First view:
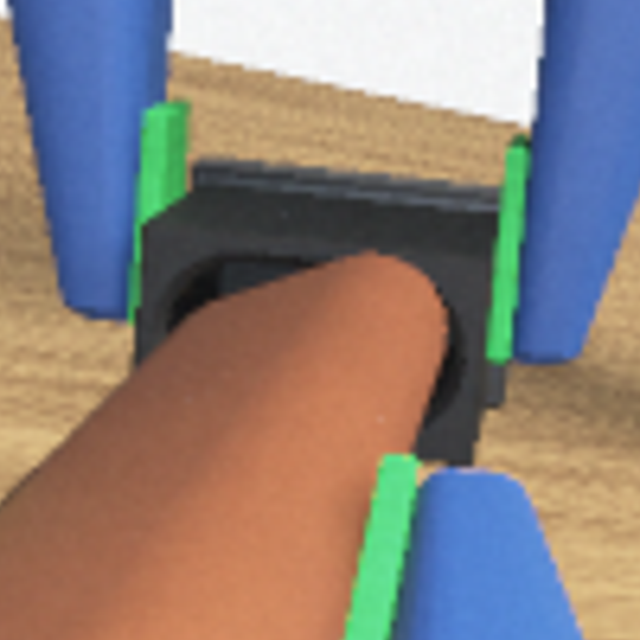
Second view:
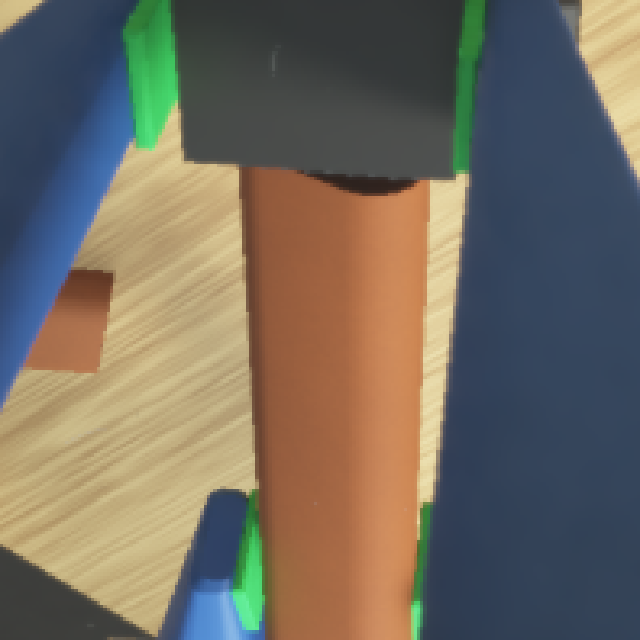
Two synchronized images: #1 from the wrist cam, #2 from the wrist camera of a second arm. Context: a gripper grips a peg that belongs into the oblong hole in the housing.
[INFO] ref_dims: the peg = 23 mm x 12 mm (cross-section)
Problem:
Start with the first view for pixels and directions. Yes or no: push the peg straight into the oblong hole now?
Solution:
No. Roll the peg 25 degrees clockwise, as seen from its back end. Then guide it straight in.
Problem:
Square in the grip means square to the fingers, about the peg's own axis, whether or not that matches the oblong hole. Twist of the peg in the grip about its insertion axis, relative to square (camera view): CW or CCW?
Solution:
CCW
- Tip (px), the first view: (305, 351)
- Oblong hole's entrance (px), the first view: (308, 347)
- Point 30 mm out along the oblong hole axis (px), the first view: (260, 420)
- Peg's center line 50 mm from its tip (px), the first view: (212, 491)
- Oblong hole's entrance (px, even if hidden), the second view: (333, 124)
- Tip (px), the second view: (333, 142)
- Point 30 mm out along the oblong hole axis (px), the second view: (334, 322)
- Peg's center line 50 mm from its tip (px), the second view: (336, 449)
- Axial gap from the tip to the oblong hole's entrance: 2 mm
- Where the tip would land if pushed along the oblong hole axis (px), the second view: (333, 124)
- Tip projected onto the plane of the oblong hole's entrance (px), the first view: (308, 346)
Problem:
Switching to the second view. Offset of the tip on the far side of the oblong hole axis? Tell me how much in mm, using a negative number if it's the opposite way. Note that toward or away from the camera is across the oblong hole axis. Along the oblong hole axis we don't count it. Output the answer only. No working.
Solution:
0
